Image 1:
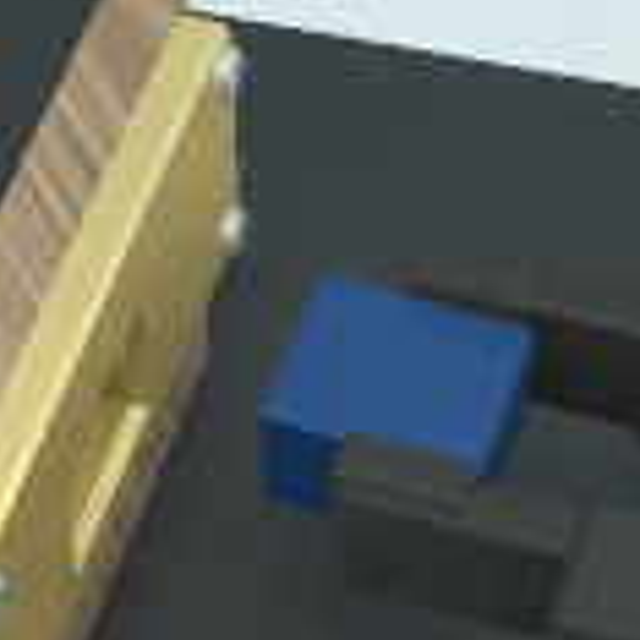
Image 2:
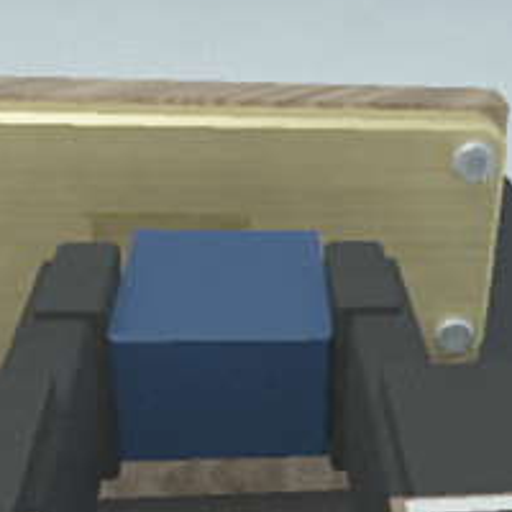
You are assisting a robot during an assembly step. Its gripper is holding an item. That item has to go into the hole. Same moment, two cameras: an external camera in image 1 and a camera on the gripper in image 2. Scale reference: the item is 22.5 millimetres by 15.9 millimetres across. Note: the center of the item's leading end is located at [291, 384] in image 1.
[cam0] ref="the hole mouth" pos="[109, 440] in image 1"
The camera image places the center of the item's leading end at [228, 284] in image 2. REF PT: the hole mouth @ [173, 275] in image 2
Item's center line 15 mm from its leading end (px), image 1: [409, 417]
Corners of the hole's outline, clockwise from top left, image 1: [137, 325], [144, 408], [81, 554], [71, 473]
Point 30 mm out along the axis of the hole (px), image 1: [342, 502]
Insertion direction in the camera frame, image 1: [-0.95, -0.27, 0.14]
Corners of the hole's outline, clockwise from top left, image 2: [88, 224], [251, 225], [251, 323], [97, 325]
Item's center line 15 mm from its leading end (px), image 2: [225, 343]
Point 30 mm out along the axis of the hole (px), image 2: [161, 383]
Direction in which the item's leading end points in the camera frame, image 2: [-0.12, -0.47, 0.87]
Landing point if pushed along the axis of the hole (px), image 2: [228, 220]
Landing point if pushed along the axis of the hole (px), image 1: [128, 342]
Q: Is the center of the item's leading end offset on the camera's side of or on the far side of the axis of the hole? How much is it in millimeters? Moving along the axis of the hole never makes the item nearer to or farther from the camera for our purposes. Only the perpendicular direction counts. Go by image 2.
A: 9.6 mm to the camera's side
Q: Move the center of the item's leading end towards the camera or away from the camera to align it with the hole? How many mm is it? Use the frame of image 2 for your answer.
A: 9.6 mm away
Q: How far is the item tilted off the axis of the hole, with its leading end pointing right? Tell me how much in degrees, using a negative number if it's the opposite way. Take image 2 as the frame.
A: 1
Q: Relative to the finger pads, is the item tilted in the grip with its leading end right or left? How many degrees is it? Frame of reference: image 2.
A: 1° right
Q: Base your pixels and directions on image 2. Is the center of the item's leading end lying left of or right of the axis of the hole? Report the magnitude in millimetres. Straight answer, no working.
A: 7.6 mm right
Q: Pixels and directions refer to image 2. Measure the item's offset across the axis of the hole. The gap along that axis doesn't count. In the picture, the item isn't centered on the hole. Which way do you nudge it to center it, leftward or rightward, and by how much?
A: Leftward, 7.6 mm
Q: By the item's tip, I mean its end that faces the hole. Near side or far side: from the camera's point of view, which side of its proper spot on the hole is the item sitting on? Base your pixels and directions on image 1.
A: Near side
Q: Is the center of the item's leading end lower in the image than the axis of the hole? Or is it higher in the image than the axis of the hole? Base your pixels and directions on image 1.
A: Higher
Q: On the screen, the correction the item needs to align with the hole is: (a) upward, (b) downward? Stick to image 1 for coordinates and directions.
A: (b) downward
